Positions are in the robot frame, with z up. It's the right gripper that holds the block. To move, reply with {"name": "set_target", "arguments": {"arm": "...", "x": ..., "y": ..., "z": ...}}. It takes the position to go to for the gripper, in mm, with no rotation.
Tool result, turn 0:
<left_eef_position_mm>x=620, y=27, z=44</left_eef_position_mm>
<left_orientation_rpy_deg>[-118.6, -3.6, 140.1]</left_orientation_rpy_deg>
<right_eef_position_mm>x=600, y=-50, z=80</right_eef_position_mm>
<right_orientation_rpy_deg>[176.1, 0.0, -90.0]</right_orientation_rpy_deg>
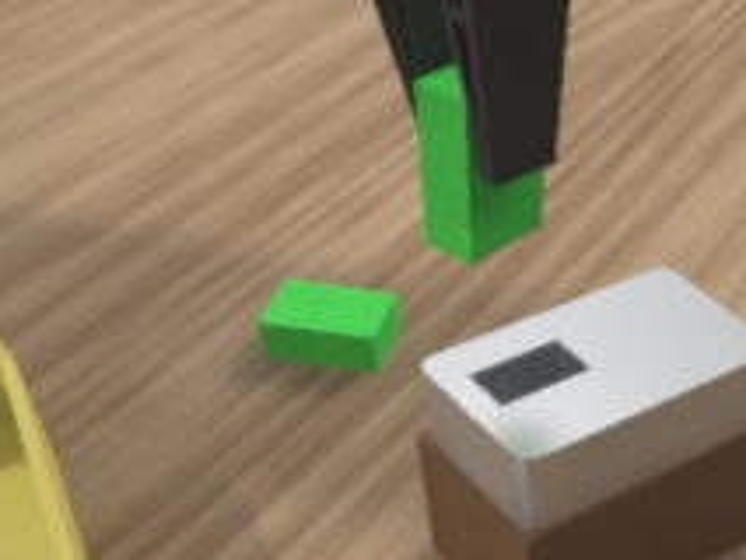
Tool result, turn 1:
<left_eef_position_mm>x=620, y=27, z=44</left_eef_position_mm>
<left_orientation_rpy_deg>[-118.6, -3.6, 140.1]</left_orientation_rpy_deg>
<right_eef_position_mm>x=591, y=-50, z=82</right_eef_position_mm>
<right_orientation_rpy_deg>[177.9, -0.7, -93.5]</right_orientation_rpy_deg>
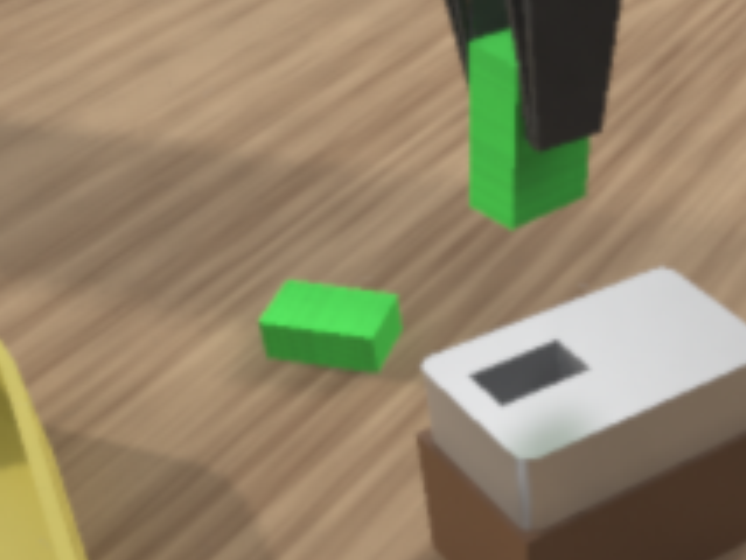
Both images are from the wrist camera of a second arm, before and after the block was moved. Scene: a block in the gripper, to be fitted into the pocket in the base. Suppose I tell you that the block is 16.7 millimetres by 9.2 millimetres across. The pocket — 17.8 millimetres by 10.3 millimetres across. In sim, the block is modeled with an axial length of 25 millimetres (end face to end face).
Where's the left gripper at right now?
x=620, y=27, z=44
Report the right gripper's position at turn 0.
x=600, y=-50, z=80
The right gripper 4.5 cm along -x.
{"name": "set_target", "arguments": {"arm": "right", "x": 546, "y": -50, "z": 82}}
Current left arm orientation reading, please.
[-118.6, -3.6, 140.1]
